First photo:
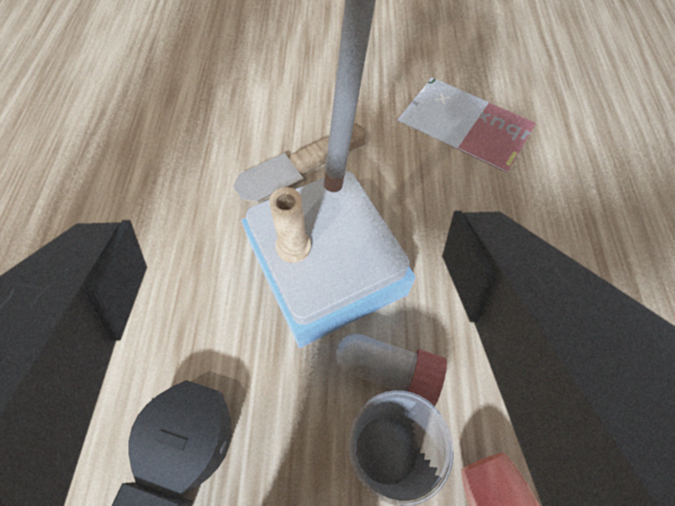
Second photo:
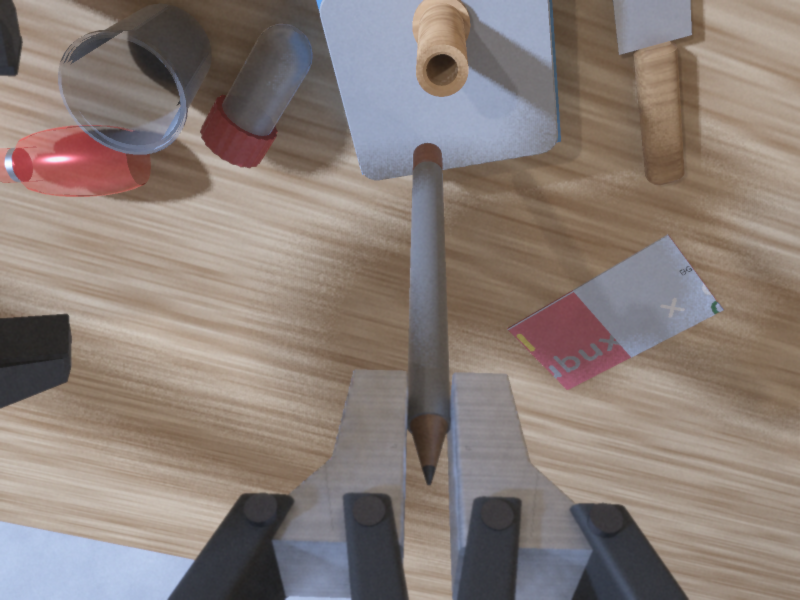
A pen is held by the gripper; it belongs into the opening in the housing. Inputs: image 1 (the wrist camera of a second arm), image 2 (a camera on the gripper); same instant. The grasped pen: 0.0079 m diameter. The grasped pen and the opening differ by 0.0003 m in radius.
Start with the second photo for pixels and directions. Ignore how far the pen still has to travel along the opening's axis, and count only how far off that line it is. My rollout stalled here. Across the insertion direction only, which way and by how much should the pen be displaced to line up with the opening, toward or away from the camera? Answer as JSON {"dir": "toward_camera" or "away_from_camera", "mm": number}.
{"dir": "toward_camera", "mm": 19.8}
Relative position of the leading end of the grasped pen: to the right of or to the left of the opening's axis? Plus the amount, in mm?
left, 3.8 mm
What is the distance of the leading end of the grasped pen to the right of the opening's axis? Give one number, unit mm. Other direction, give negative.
-3.8
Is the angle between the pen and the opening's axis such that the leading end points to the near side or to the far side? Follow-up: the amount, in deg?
near side, 6 degrees
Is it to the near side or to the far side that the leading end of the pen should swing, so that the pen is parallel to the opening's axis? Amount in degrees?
far side, 6 degrees
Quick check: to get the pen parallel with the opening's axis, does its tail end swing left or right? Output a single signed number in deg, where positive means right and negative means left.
-1
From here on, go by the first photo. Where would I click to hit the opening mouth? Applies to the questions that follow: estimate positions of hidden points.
[285, 200]
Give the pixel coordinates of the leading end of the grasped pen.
[332, 186]
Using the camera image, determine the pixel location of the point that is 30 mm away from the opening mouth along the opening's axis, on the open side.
[277, 153]
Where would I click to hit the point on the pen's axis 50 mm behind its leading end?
[348, 84]
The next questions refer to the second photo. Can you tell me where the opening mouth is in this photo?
[442, 71]
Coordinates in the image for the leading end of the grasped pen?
[427, 153]
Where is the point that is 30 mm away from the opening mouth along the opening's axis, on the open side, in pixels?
[442, 117]
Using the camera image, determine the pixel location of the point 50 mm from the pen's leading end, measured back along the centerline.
[428, 275]
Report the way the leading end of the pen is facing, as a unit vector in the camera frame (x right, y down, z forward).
[0.03, -0.69, 0.73]
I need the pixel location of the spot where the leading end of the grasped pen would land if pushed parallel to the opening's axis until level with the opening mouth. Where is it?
[427, 141]
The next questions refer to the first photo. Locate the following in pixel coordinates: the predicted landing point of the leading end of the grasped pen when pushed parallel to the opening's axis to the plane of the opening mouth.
[332, 196]
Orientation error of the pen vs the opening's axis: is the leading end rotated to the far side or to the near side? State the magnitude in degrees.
near side, 2 degrees
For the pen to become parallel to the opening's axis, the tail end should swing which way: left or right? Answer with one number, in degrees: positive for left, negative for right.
5
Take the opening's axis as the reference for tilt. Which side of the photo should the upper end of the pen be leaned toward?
The left.
